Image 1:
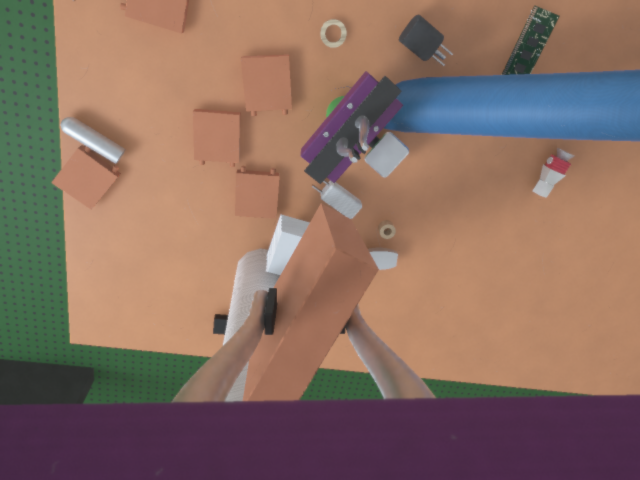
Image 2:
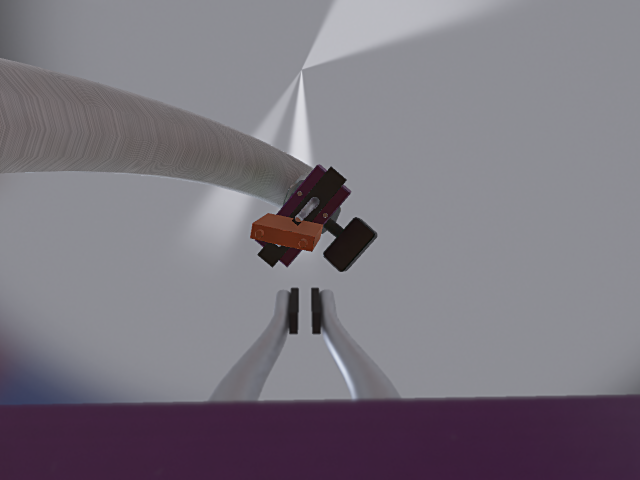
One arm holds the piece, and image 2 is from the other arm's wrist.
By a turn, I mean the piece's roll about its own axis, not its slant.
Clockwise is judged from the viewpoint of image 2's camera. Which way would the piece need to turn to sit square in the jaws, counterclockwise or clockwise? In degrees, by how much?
Clockwise, 29 degrees
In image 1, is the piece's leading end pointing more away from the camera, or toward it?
Away
